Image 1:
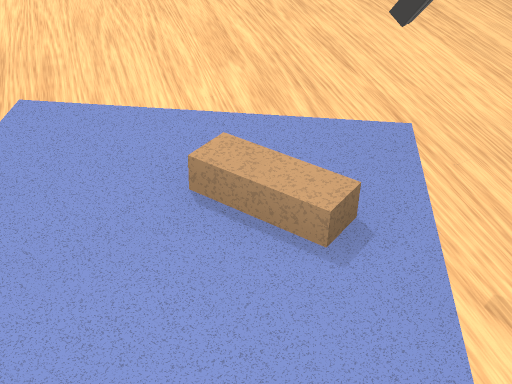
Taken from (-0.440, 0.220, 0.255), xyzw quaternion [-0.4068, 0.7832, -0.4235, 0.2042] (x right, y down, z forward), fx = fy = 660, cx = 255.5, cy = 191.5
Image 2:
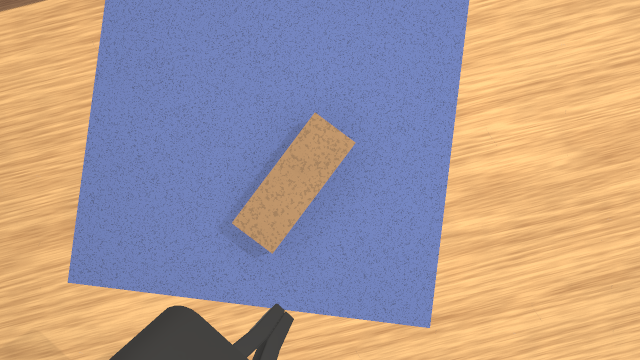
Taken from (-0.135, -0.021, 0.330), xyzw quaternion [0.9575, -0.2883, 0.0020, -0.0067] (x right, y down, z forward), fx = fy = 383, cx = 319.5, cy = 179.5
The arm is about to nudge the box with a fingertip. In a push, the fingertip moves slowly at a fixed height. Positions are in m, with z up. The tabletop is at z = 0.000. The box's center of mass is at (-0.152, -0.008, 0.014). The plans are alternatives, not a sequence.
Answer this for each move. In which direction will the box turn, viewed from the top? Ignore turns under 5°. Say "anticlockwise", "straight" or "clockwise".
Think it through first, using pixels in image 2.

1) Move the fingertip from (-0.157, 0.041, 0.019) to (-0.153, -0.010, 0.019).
Center of mass: (294, 182)
Path: (255, 136) to (294, 185)
Looking along the push, its line passes 0.002 m right of the center of mass.
That leaves almost no lever to turn it.
Answer: straight

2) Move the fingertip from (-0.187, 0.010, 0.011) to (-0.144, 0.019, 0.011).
Center of mass: (294, 182)
Path: (247, 187) to (284, 151)
Looking along the push, its line passes 0.025 m left of the center of mass.
The fingertip meets that side 82° from head-on, so it slides along it, and the force ends up near the center of mass.
Answer: straight
